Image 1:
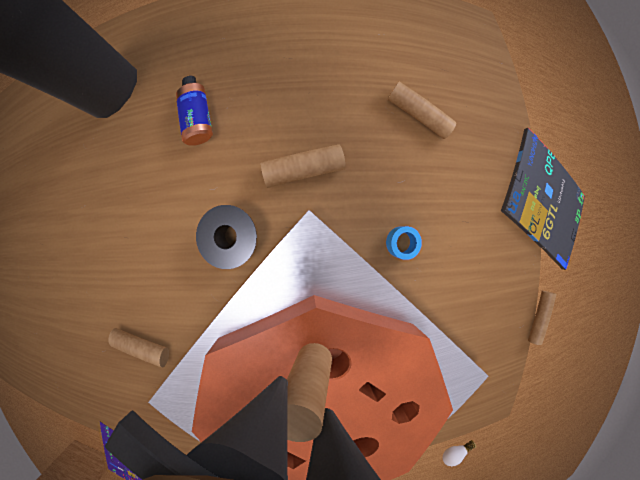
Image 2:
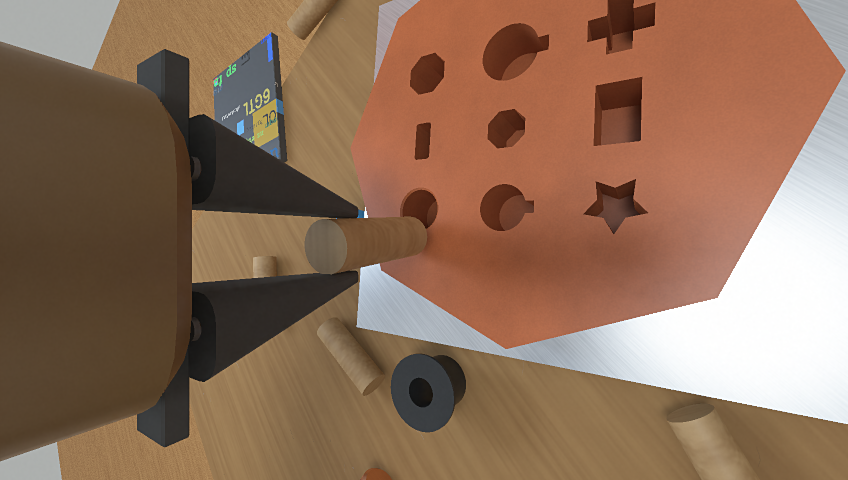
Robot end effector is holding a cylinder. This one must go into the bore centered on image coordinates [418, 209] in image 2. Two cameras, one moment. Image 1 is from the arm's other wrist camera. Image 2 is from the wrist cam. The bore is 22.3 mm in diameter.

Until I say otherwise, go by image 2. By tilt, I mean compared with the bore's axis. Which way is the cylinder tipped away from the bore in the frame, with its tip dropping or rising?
rising
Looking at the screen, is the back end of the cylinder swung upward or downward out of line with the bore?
downward
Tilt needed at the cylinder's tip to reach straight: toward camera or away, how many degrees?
Toward, 6°
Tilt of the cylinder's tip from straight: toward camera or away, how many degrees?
Away, 6°
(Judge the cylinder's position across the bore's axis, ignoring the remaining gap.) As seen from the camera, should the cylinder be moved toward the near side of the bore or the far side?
far
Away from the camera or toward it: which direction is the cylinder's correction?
Away from the camera.
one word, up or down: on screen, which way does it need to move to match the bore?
up
